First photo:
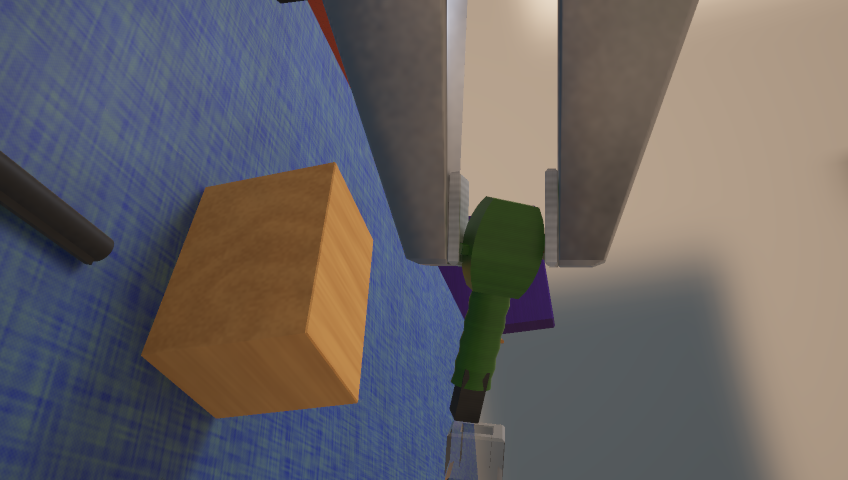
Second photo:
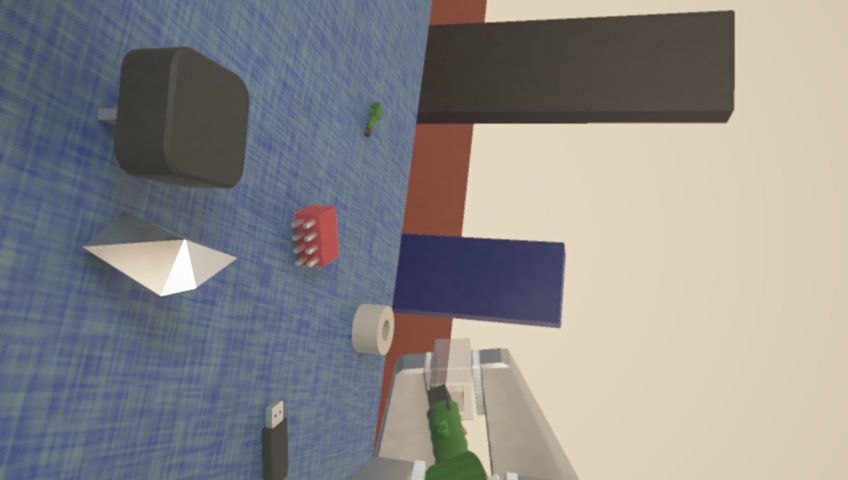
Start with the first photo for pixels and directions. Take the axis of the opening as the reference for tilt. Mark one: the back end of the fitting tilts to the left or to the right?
right
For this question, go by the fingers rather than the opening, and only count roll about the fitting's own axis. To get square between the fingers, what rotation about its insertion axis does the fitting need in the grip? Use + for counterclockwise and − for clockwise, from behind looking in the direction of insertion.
-25°
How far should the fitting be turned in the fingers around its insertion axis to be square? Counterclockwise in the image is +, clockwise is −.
-25°
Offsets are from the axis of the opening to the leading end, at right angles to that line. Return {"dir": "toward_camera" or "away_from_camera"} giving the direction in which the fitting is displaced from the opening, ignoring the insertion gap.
{"dir": "away_from_camera"}
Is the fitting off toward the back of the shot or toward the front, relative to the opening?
Toward the back
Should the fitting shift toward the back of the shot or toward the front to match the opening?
Toward the front
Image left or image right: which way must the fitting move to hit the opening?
Image right
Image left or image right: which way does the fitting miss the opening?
Image left
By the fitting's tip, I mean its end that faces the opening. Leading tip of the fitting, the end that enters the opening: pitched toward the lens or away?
Away
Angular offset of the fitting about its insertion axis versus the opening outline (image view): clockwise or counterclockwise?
counterclockwise
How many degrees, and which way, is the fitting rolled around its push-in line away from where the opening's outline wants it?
18° counterclockwise.
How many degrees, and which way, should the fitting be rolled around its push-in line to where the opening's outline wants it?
18° clockwise.
